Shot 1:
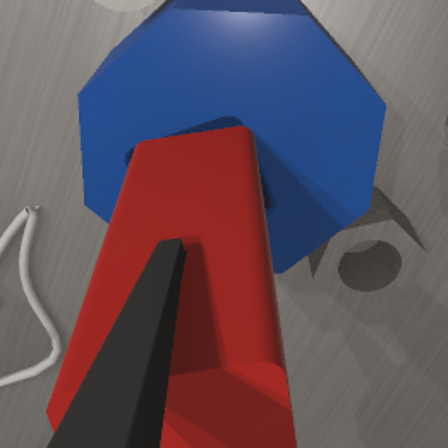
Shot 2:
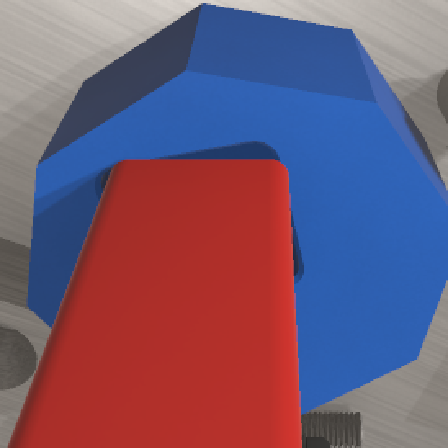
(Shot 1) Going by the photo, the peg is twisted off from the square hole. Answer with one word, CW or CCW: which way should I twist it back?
CCW
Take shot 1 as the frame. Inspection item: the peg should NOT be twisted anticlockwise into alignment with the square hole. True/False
False
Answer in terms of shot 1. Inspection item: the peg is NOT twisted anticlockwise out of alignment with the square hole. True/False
True
